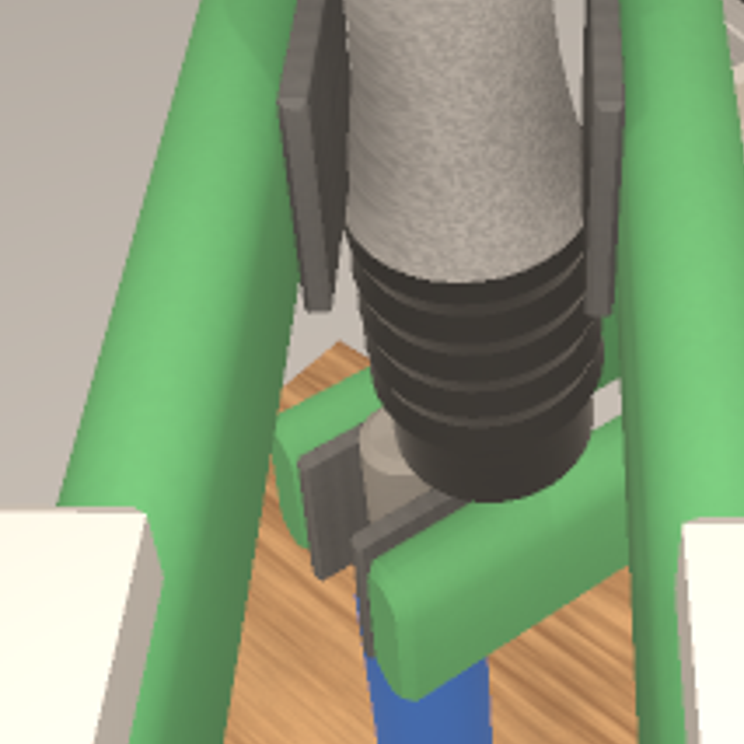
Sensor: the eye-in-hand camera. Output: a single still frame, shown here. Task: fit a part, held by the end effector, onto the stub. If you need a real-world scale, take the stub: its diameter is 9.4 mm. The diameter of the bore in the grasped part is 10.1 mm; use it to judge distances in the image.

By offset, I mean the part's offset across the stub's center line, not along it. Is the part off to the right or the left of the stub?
It's off to the right.

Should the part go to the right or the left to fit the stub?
It should go to the left.

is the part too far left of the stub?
no

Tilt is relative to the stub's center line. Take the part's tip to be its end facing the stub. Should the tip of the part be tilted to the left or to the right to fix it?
The tip should be tilted to the left.

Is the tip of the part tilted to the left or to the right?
The tip is tilted to the right.

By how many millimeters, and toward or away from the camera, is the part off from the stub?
7 mm toward the camera.
